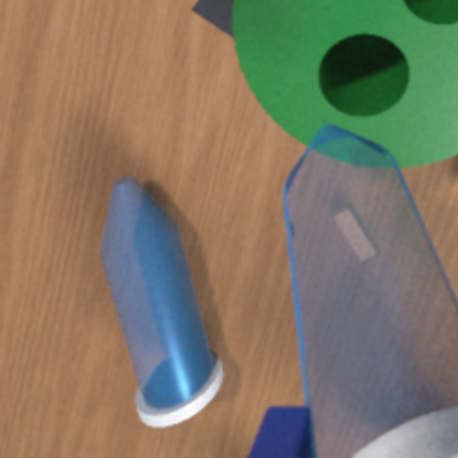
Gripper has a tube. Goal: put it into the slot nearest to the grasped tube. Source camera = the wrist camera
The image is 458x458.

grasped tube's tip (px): (328, 135)
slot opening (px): (364, 76)
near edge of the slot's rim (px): (365, 33)
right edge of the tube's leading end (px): (341, 133)
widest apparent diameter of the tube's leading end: 26 px
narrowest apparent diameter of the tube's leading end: 22 px
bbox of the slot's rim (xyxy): [317, 33, 409, 116]
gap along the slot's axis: 22.8 mm
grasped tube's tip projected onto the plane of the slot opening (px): (331, 98)

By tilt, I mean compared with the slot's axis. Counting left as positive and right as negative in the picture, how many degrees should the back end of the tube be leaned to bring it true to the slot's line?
9.9°

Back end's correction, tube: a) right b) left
b

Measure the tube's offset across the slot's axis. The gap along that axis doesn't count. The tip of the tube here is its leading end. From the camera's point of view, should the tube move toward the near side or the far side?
Toward the near side.

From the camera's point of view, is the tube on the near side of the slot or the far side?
The far side.

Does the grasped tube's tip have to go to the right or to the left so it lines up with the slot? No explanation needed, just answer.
right

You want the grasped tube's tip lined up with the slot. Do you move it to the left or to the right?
right
